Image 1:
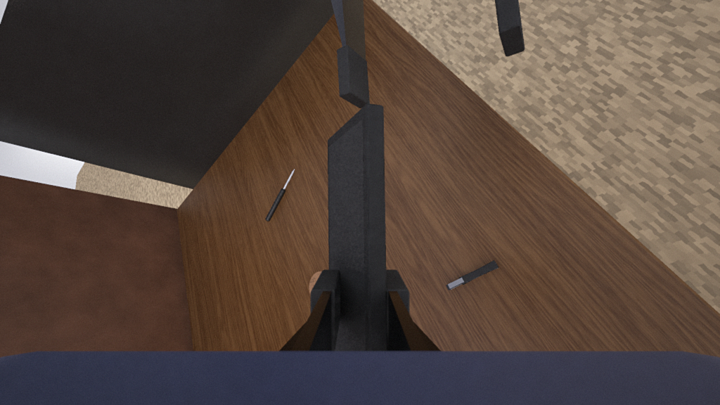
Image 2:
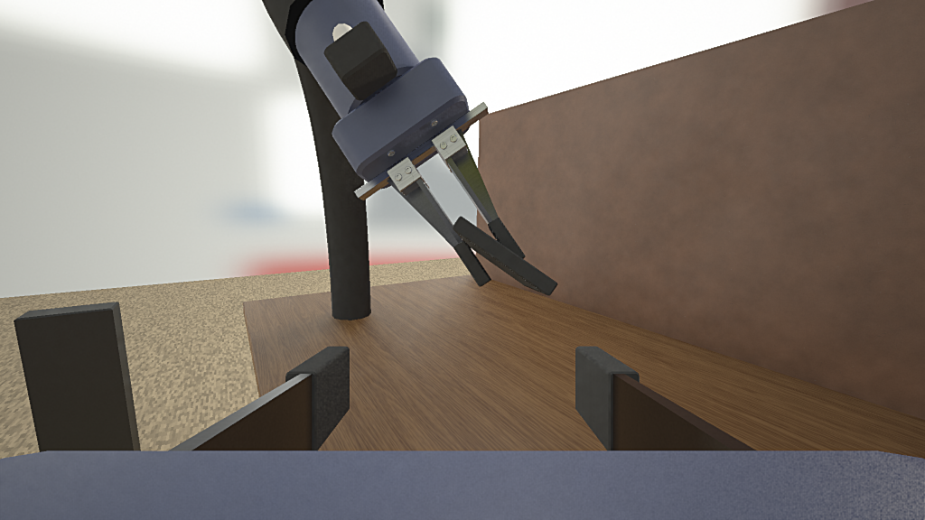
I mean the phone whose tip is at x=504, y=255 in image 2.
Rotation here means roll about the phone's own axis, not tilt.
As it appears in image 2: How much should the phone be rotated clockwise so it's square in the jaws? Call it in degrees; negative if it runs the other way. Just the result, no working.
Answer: 21
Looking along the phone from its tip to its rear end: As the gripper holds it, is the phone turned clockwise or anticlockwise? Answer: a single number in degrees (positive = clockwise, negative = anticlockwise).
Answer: -21
